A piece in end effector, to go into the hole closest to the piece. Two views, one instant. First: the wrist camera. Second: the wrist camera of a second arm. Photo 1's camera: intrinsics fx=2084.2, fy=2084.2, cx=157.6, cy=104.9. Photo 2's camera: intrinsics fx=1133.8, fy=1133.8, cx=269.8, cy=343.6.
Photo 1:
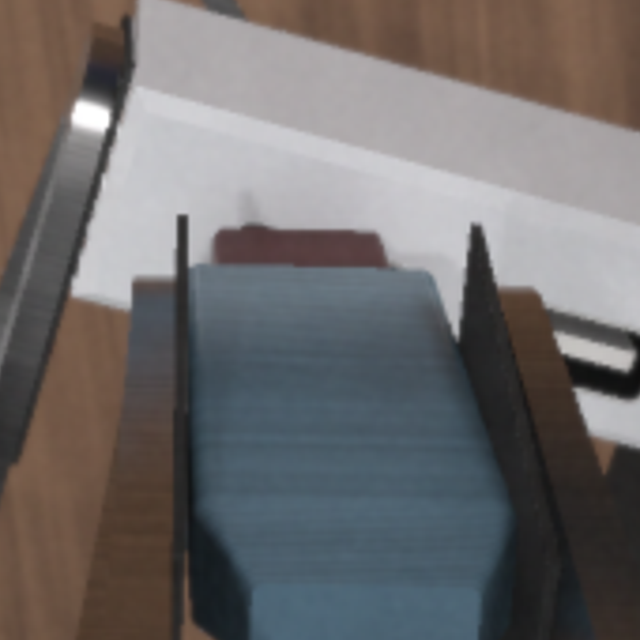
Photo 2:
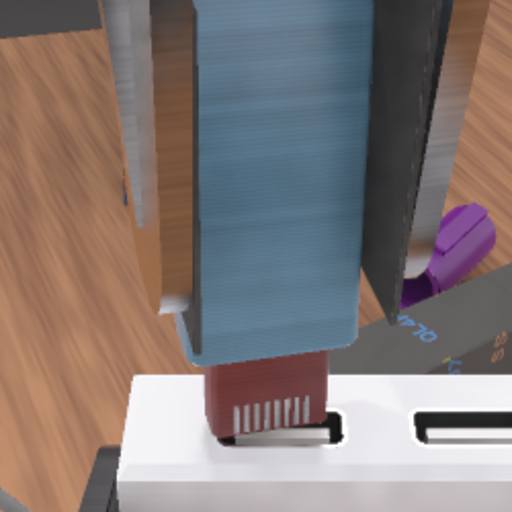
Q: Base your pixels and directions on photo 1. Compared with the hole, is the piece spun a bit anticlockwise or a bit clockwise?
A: anticlockwise

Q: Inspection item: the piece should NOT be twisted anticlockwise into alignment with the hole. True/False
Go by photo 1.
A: True

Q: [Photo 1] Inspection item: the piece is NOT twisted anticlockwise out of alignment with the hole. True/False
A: False

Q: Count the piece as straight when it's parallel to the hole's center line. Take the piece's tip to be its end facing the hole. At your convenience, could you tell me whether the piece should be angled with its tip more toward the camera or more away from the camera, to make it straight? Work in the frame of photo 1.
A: Toward

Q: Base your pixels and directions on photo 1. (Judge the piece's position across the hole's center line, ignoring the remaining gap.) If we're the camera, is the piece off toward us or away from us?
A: toward us

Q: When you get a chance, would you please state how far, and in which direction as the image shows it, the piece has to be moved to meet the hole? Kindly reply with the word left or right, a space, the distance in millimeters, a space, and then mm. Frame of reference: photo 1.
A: right 1.1 mm

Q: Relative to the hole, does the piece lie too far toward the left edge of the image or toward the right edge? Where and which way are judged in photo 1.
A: It lies too far toward the left edge.
